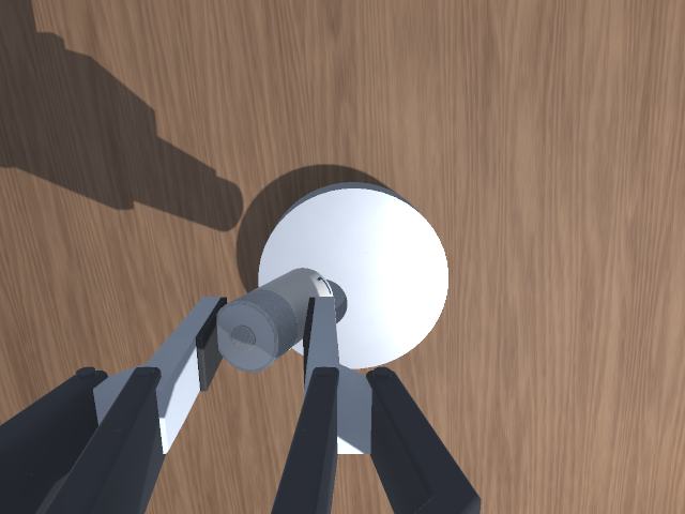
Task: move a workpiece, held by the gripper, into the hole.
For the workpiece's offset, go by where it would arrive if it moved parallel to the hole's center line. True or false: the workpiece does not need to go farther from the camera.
False
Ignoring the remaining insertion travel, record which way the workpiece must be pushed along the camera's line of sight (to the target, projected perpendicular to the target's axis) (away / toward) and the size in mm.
Away, 21.1 mm
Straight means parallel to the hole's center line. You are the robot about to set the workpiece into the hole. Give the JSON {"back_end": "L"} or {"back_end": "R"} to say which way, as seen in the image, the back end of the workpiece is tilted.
{"back_end": "L"}
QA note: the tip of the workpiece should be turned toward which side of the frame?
Left
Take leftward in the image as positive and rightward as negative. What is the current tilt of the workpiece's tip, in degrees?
-21°
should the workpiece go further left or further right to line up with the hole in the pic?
further right
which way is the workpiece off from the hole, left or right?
left
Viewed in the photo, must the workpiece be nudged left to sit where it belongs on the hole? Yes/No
No
